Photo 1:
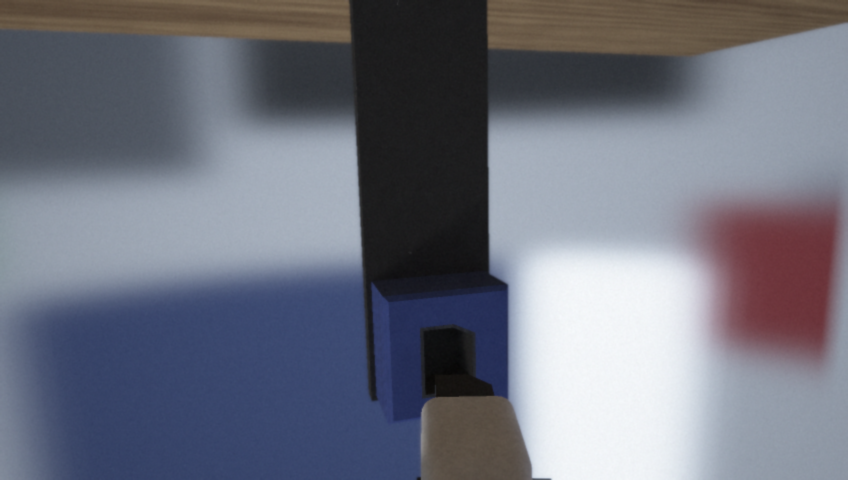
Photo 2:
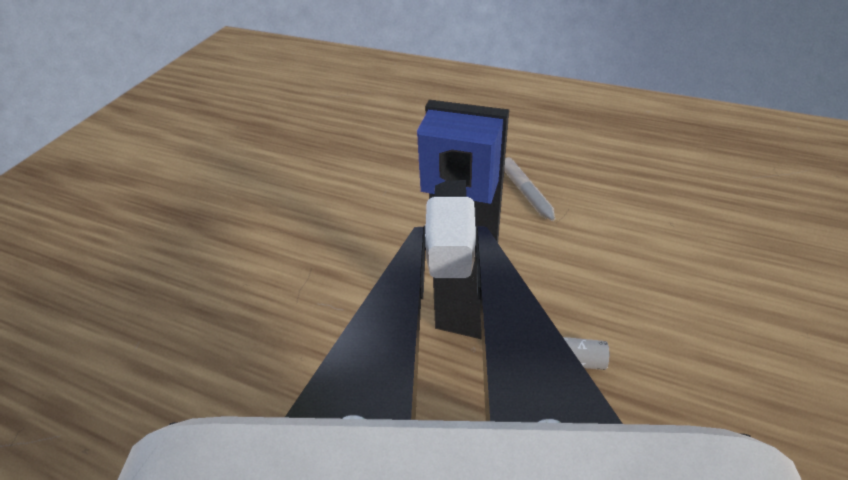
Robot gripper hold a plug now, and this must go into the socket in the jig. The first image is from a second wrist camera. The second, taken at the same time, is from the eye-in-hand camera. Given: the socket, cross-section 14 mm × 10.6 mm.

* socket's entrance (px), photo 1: (448, 360)
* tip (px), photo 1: (463, 408)
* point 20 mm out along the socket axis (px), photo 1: (484, 402)
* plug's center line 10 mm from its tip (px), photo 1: (468, 441)
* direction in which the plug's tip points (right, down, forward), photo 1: [0.01, -0.21, 0.98]
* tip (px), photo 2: (450, 196)
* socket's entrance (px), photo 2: (455, 167)
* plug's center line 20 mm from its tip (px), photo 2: (450, 237)
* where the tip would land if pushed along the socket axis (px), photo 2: (463, 164)
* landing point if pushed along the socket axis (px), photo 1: (435, 370)

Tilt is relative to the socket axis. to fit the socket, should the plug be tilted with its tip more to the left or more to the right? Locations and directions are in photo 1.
left

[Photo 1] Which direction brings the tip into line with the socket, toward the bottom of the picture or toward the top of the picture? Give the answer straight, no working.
up

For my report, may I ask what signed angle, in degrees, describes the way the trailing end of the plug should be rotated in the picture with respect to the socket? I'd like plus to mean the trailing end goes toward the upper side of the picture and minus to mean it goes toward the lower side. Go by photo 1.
+3°

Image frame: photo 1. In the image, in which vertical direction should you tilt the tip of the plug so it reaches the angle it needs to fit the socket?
Down
